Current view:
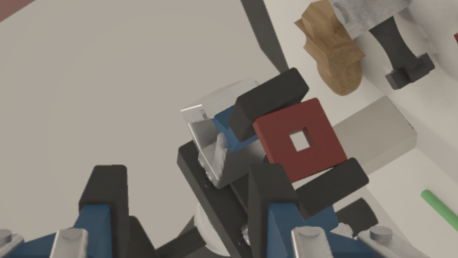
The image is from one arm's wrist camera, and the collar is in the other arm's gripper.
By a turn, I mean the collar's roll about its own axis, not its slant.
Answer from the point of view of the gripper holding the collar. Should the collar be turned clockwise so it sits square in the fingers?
Yes
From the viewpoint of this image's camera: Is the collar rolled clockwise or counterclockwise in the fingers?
Clockwise
